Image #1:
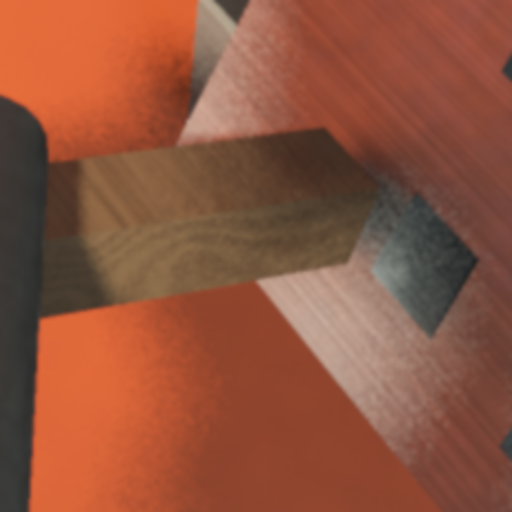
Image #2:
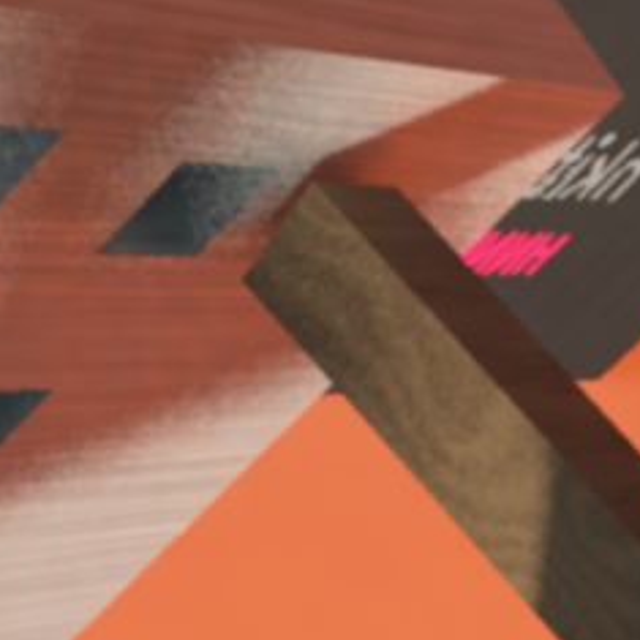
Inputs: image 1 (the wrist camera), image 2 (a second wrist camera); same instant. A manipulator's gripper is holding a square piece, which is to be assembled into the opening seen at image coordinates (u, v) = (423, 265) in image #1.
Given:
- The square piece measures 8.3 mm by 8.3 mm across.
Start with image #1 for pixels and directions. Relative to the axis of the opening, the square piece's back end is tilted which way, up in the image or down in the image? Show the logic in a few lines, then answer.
Tip at (336, 195)
20 mm back along its center line: (145, 224)
If it were straight, that would be at (157, 196)
The difference has a component of 27.2 px down in the image
At about 12.62 px/mm, that's 27.2 / 12.62 = 2.2 mm
Its back end leans asin(2.2 / 20) = 6° that way, so its tip points up in the image
=> Down
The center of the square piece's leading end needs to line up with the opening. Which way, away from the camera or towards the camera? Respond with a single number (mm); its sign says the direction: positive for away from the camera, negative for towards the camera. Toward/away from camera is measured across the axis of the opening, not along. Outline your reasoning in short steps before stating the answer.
Image #1: tip at (336, 195), opening at (423, 265)
Image #2: tip at (320, 232), opening at (189, 210)
Let g be the gap along the axis, d the offset away from image #1's camera, and s the offset downward in image #1
s ≈ -6.0 mm
In image #1 it looks 7.0 mm out along the axis: 0.68 g + 0.74 d + 0.02 s = 7.0
In image #2 it looks 6.0 mm across the axis (right is positive): 0.97 d + 0.26 s = 6.0
Solving: g = 2.0 mm, d = 7.8 mm
=> -7.8
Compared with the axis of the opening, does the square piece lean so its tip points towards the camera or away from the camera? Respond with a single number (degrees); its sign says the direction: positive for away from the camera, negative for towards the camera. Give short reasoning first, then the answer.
Tip at (336, 195)
20 mm back along its center line: (145, 224)
If it were straight, that would be at (157, 196)
The difference has a component of 15.4 px away from the camera
At about 8.0 px/mm, that's 15.4 / 8.0 = 1.9 mm
Its back end leans asin(1.9 / 20) = 5° that way, so its tip points towards the camera
=> -5
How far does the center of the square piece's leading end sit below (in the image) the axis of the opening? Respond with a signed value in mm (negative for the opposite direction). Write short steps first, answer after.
Tip at (336, 195), opening at (423, 265)
Gap along the axis ≈ 2.0 mm
Pushed straight in, it lands at (352, 194)
Its miss has a component of 72.1 px up in the image
Scale that way ≈ 11.94 px/mm
Offset = 72.1 / 11.94 = 6.0 mm
=> -6.0
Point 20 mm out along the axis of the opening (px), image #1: (245, 272)
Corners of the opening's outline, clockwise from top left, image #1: (416, 191), (479, 259), (430, 340), (370, 270)
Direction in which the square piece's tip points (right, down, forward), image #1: [0.83, -0.04, 0.56]
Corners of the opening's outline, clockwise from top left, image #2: (182, 161), (282, 168), (196, 256), (94, 254)
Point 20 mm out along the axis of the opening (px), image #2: (359, 469)
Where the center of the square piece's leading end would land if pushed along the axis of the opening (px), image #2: (304, 209)
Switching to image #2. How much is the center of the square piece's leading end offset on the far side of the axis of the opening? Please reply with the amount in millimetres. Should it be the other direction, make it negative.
8.0
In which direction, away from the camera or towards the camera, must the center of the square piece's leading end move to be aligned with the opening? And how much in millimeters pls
Towards, 8.0 mm
